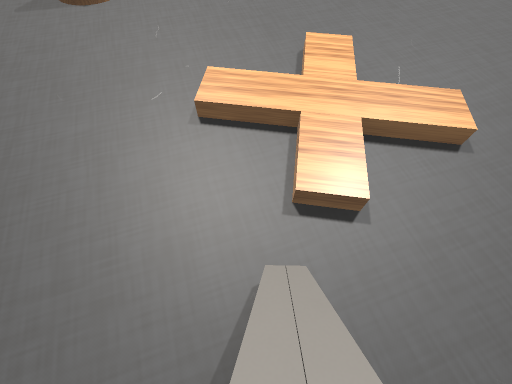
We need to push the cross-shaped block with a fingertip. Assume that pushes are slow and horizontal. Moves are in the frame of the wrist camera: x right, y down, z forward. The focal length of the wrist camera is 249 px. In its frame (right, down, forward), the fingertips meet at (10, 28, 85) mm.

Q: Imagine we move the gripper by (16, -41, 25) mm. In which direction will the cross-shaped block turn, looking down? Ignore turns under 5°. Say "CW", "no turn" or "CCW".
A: no turn
